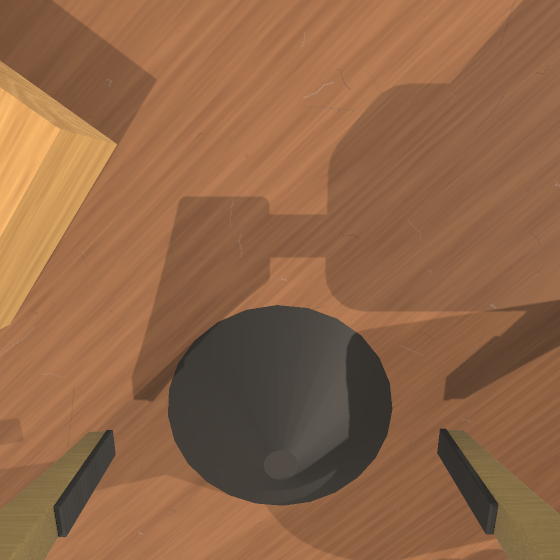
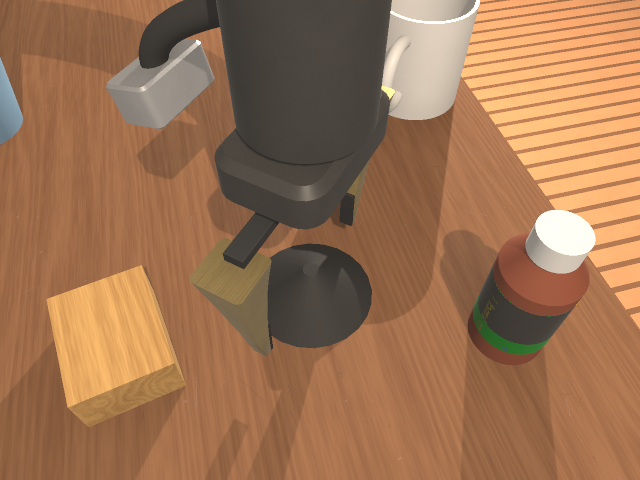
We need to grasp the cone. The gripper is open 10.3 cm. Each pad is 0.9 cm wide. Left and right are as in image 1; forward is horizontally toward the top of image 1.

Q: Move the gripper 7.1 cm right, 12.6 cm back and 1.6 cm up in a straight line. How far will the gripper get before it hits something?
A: About 13.1 cm
